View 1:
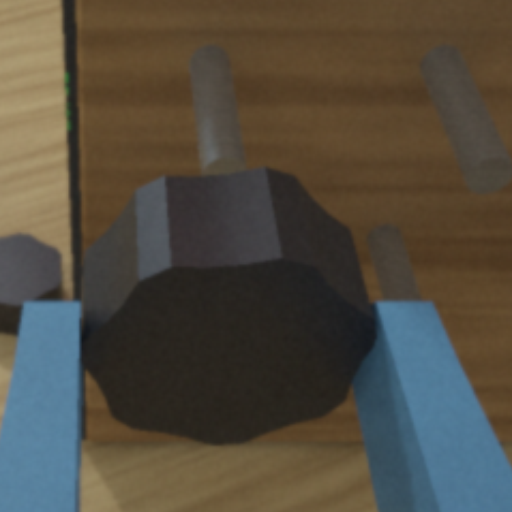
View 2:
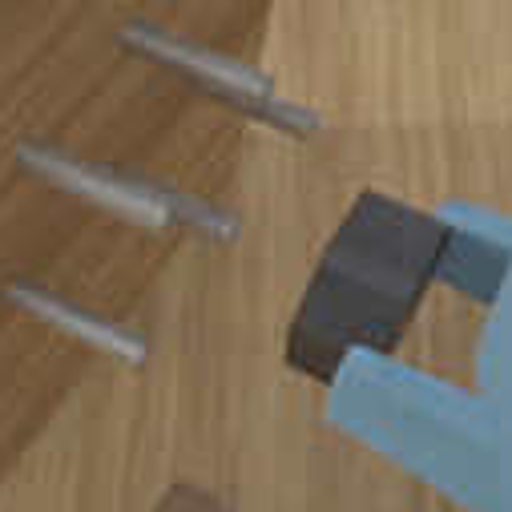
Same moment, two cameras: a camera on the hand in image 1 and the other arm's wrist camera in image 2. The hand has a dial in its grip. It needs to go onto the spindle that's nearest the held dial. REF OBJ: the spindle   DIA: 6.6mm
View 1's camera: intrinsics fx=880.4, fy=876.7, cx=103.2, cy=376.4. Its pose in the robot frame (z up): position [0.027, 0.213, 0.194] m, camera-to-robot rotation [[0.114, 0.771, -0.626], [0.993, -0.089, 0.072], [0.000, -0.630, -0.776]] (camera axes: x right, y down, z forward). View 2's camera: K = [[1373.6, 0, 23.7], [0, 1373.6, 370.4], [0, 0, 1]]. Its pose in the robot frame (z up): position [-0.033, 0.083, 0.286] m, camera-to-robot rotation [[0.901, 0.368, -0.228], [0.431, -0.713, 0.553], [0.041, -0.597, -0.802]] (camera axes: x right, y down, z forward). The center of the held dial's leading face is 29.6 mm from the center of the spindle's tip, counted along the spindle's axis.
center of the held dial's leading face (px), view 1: (216, 271)
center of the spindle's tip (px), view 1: (224, 176)
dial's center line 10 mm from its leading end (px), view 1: (223, 335)
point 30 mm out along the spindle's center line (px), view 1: (245, 328)
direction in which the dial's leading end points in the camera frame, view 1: [0.00, -0.78, 0.63]
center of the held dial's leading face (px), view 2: (327, 274)
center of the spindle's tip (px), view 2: (169, 220)
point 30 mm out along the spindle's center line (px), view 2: (328, 295)
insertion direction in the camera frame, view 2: [-0.85, -0.45, 0.29]
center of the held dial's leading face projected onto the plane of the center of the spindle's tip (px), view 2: (163, 197)
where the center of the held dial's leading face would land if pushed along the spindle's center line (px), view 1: (198, 120)
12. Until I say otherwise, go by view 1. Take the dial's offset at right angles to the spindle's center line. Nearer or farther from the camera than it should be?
nearer
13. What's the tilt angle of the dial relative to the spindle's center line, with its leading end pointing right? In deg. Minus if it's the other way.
0.0
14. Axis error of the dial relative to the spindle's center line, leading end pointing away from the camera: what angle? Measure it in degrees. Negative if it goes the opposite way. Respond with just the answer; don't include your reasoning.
0.0
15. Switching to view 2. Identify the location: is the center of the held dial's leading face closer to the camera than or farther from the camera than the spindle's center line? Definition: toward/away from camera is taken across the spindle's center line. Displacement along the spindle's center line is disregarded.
closer
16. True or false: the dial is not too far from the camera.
True
